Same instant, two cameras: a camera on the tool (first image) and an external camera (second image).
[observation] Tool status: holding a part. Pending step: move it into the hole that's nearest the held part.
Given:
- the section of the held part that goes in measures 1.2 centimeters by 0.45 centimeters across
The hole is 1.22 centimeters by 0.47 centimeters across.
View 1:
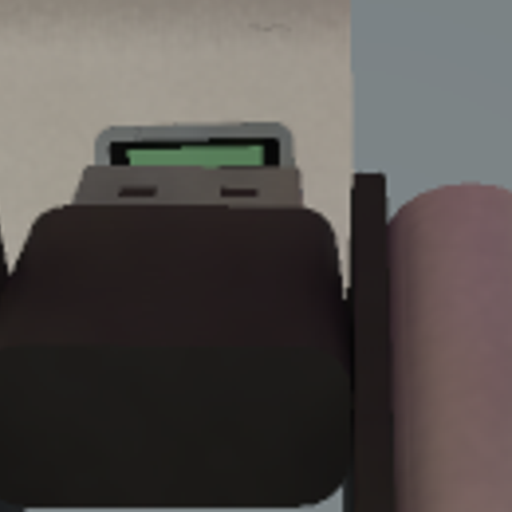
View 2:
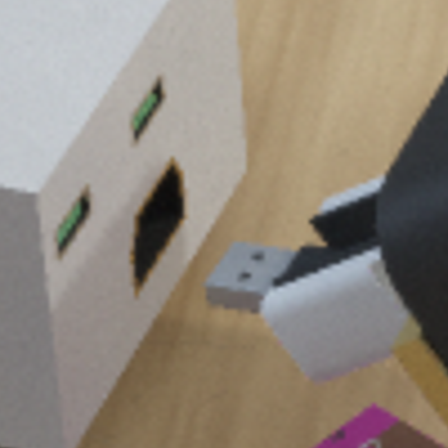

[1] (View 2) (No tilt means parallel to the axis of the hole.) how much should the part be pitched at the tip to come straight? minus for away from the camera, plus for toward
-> +5°
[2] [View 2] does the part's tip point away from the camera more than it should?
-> yes
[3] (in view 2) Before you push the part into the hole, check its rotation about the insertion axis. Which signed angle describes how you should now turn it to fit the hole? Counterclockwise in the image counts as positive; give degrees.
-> +2°
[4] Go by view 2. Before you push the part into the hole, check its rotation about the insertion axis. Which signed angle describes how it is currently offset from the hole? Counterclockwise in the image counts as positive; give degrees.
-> -2°
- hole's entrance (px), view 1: (195, 172)
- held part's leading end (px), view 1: (193, 204)
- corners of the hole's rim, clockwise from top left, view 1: (108, 141), (279, 136), (281, 202), (112, 206)
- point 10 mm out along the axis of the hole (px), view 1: (184, 197)
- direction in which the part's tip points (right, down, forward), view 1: [-0.03, -0.40, 0.91]
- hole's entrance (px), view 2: (73, 222)
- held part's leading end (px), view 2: (220, 273)
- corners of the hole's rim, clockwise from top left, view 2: (87, 188), (89, 211), (59, 256), (56, 233)
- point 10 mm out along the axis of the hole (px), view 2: (130, 233)
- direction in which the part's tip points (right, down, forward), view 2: [-0.91, -0.10, 0.41]
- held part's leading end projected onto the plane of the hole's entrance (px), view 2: (70, 241)
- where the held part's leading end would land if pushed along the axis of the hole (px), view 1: (219, 134)
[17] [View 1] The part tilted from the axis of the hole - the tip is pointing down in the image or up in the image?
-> up
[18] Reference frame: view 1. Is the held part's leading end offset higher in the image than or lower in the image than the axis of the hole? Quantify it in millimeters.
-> higher, 2.7 mm
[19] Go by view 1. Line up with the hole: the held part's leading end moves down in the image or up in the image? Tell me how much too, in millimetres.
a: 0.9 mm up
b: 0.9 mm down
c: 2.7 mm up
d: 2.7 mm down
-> d
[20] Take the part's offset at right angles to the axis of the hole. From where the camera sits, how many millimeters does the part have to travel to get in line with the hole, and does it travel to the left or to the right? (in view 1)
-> 1.8 mm, to the left
